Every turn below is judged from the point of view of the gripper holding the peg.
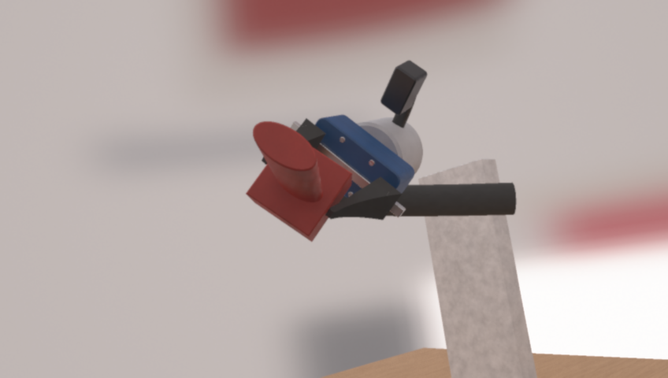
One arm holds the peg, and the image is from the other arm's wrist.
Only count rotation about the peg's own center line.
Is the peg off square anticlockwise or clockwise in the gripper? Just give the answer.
clockwise
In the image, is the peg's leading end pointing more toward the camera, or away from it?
toward
